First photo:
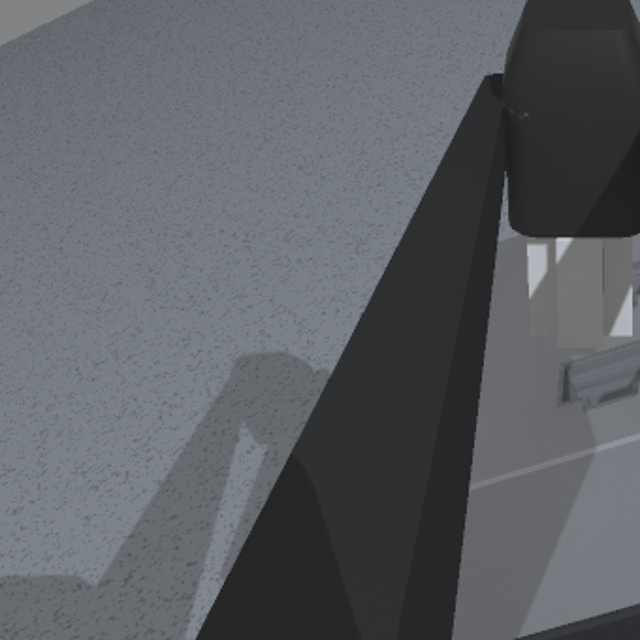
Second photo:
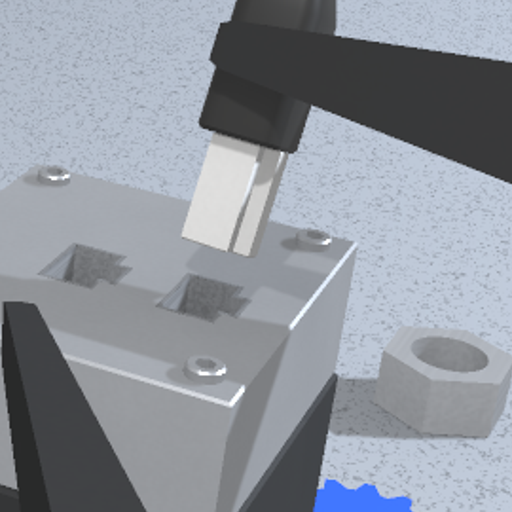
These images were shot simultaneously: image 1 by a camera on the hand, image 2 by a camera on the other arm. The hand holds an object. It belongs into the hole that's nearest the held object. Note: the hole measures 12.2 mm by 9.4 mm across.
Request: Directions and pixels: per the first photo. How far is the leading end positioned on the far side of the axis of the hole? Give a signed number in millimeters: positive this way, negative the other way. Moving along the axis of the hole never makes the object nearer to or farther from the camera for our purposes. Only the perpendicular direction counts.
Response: -1
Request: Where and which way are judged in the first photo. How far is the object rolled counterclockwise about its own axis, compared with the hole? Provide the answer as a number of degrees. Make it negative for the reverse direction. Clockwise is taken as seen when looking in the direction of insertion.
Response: 0
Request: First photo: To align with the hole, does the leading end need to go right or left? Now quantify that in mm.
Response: 1 mm right
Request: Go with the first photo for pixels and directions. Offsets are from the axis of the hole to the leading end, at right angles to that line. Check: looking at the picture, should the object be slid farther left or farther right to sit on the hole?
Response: Farther right
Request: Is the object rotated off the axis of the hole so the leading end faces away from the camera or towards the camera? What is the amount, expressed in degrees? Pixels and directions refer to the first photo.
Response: 10° away
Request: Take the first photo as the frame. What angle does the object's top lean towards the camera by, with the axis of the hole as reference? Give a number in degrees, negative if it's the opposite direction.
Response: 10
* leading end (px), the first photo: [582, 319]
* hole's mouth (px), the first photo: [611, 369]
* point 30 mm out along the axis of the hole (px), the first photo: [514, 157]
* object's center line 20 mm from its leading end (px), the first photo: [579, 171]
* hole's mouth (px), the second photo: [200, 297]
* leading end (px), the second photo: [213, 245]
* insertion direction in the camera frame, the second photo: [-0.05, 0.92, 0.39]
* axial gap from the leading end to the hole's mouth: 8 mm
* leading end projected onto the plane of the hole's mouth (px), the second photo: [206, 299]
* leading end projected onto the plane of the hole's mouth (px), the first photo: [607, 375]
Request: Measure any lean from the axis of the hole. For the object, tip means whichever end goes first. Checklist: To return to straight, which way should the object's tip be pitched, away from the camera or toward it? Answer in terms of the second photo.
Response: The tip should be pitched 19° away from the camera.
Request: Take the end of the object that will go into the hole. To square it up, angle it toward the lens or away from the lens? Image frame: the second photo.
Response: Away from the lens
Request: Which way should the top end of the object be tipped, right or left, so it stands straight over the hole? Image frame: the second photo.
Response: It should be tipped left.
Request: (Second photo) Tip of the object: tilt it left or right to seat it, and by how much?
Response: Right by 9°
